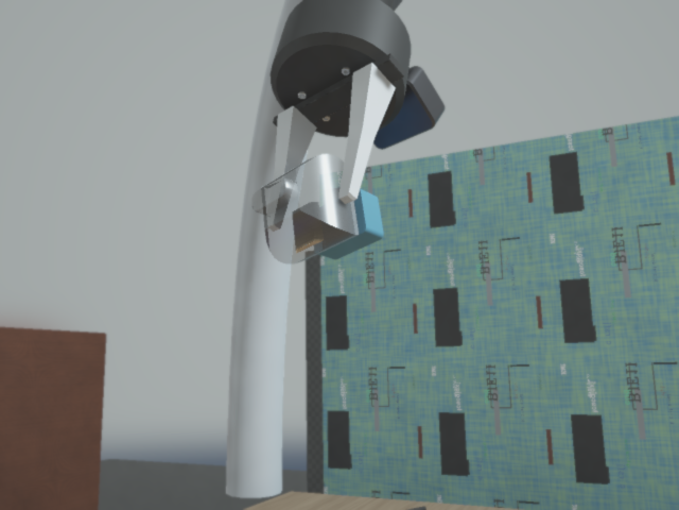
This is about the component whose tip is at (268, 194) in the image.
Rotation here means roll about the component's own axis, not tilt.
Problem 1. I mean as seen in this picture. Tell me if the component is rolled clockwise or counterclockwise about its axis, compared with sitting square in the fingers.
Counterclockwise

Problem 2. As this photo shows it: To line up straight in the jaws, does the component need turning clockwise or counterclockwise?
Clockwise

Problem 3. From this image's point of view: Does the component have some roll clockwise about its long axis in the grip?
No

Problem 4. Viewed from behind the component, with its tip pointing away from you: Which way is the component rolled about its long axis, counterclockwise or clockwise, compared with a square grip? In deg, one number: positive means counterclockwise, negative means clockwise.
-6
